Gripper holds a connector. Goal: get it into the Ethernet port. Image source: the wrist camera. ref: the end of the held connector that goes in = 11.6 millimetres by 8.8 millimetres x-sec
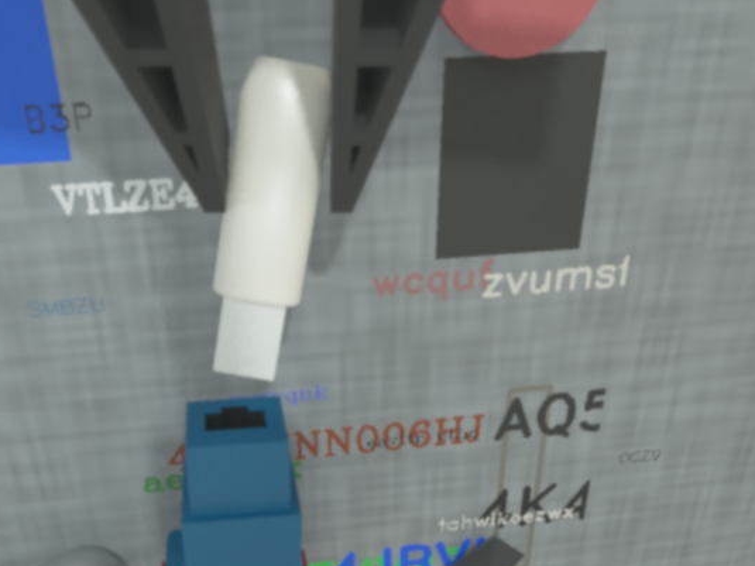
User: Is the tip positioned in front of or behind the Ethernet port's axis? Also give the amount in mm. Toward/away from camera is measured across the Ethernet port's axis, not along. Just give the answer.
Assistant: 0.1 mm behind
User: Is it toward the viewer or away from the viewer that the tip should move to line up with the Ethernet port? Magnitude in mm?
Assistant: 0.1 mm toward
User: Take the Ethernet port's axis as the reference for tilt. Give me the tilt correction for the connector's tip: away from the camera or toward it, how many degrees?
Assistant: Away from the camera, 9.9°
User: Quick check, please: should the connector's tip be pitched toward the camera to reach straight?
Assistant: No
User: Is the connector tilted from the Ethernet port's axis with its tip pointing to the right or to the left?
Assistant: Left
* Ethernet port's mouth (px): [235, 420]
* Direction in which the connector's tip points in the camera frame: [-0.18, 0.93, 0.31]
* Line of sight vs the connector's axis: 74.0 degrees
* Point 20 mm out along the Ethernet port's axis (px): [229, 329]
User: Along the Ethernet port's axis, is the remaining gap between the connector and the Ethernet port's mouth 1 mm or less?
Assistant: No
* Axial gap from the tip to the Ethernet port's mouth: 10.8 mm
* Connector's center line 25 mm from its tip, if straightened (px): [237, 247]
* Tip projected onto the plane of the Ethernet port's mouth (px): [246, 419]
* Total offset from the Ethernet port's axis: 2.3 mm
